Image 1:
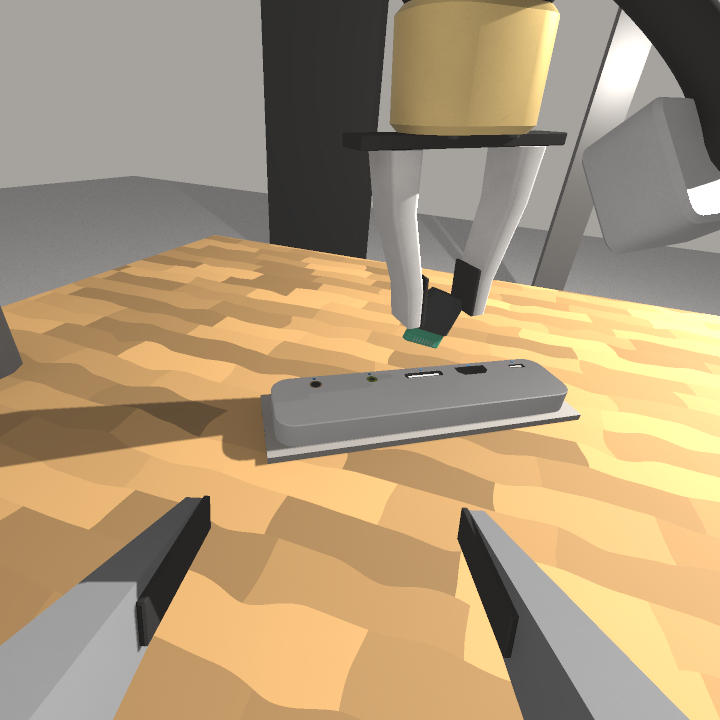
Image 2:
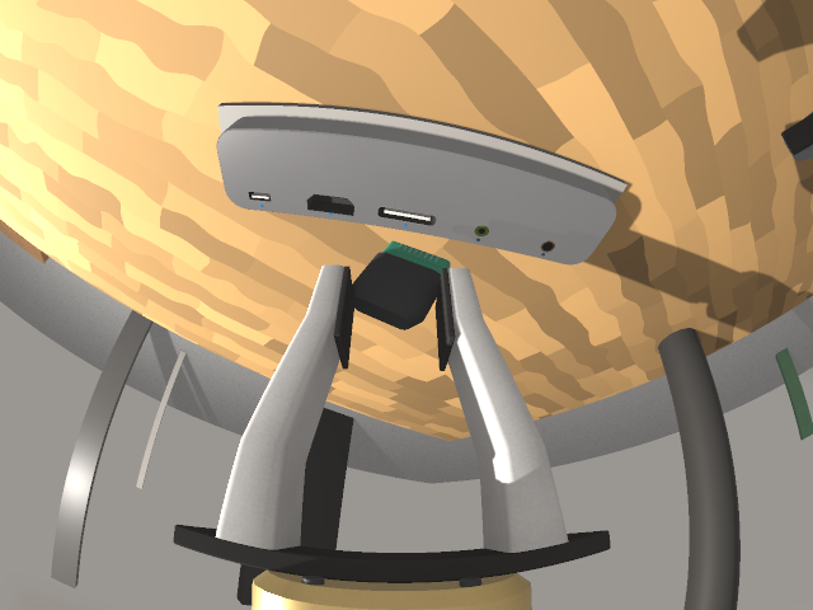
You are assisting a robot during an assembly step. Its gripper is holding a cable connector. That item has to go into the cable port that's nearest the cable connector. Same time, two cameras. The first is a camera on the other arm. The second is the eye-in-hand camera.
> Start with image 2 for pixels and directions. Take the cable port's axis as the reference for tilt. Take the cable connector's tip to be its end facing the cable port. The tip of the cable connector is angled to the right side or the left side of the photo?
It is angled to the right side.
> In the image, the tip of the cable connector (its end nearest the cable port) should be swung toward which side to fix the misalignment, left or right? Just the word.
left
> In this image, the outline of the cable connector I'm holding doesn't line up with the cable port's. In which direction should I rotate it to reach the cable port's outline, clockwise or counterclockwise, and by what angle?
Clockwise, 7°.
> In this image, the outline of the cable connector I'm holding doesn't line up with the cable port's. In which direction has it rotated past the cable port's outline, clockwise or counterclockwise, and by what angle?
Counterclockwise, 7°.
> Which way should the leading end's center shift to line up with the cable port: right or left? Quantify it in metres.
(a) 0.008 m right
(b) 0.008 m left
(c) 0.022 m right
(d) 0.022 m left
b
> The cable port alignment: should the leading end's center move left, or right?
left
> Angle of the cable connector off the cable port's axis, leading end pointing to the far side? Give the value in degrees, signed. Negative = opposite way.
2
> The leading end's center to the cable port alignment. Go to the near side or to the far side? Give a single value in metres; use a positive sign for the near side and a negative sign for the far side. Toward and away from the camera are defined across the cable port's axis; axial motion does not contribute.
0.001
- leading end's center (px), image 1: (419, 342)
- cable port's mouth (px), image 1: (424, 374)
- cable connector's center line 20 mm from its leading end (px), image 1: (434, 316)
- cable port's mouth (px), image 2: (407, 216)
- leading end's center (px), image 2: (419, 254)
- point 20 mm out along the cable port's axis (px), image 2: (403, 243)
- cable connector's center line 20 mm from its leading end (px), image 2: (399, 284)
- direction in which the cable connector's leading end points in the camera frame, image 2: [0.43, -0.68, 0.59]
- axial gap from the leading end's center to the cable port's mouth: 0.026 m
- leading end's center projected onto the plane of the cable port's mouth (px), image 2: (422, 218)
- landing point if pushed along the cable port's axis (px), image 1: (414, 375)
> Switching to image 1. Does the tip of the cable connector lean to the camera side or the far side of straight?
It leans to the camera side, by 11°.
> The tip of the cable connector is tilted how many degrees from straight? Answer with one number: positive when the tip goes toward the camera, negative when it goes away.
+11°
